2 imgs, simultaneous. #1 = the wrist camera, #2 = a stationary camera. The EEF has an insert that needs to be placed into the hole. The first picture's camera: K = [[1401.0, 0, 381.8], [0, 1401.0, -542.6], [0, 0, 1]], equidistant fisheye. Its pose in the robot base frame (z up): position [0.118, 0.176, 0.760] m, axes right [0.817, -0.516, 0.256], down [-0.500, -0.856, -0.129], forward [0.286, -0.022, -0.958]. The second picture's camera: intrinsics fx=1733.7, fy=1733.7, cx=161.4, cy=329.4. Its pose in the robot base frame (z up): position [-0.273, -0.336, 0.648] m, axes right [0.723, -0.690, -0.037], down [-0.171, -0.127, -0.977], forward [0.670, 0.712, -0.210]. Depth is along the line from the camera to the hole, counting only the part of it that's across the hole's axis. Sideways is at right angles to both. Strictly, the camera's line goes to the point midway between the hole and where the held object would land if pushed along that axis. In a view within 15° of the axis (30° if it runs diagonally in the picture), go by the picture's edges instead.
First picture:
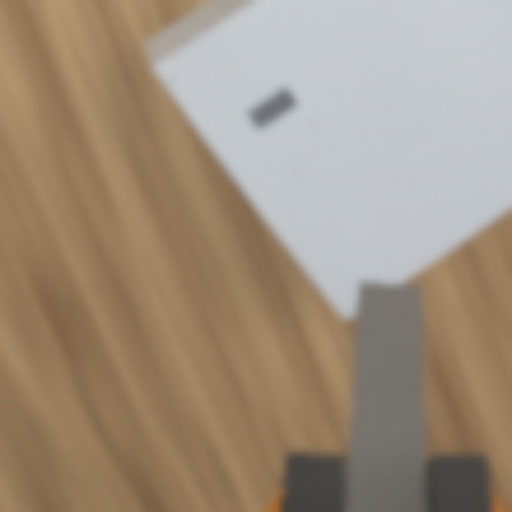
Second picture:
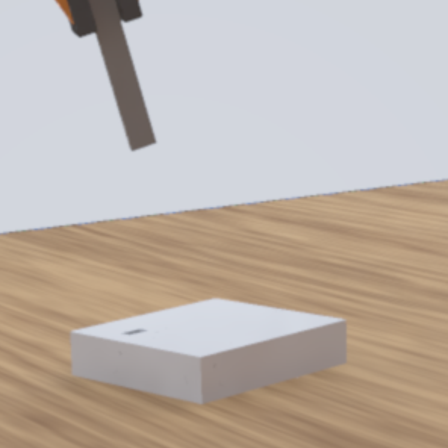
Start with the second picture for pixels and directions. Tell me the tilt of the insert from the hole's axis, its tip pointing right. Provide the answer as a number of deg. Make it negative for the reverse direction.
14
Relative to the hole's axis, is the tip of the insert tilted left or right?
Right
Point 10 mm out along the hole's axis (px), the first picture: (283, 127)
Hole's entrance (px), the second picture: (134, 331)
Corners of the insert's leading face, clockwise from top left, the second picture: (129, 148), (154, 140), (156, 143), (132, 151)
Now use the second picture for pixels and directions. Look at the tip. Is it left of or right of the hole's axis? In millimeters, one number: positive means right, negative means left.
5.3
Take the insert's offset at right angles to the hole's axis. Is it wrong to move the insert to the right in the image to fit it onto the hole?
Yes
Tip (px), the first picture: (389, 294)
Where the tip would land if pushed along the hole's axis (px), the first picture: (295, 143)
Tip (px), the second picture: (143, 145)
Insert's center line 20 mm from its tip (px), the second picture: (126, 88)
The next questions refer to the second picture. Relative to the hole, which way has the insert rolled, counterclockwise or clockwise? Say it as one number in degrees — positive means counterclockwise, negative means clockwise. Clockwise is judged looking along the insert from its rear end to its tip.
-32
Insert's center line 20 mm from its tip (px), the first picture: (388, 380)
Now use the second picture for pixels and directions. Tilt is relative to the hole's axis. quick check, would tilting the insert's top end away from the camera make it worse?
no
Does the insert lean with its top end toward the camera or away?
toward
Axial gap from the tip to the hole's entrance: 63.0 mm
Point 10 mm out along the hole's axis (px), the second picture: (133, 302)
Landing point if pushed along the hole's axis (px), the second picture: (150, 335)
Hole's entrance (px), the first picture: (272, 108)
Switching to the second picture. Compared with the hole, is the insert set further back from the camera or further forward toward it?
Further forward
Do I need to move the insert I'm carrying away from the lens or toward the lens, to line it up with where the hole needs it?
I need to move it away from the lens.
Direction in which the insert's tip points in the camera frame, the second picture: [0.27, 0.89, 0.37]
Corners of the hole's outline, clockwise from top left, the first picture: (245, 113), (286, 86), (299, 104), (258, 131)
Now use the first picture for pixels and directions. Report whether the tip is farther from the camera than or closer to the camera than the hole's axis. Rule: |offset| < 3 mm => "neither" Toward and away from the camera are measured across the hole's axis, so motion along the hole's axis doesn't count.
Farther
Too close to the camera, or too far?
Too far.
